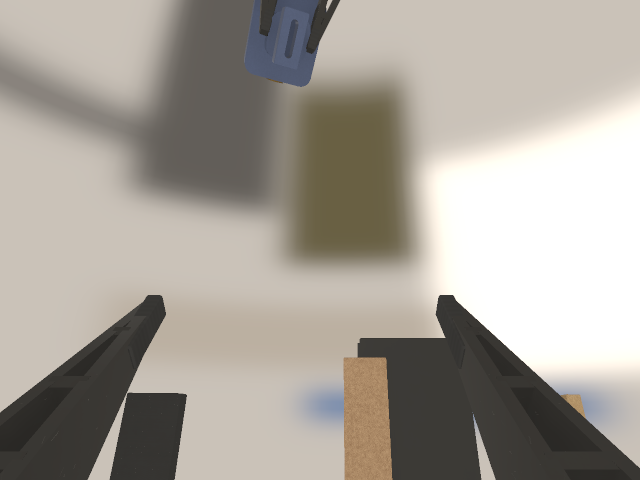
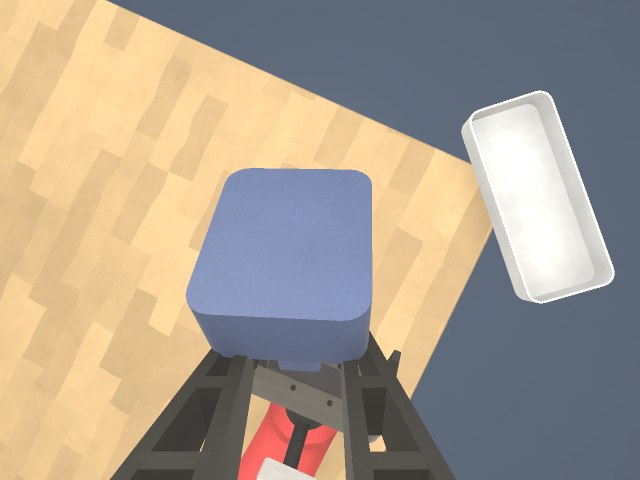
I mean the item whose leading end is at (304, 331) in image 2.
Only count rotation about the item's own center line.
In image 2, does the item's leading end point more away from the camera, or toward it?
Away
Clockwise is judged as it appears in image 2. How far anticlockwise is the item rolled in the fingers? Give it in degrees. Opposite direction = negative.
-4.7
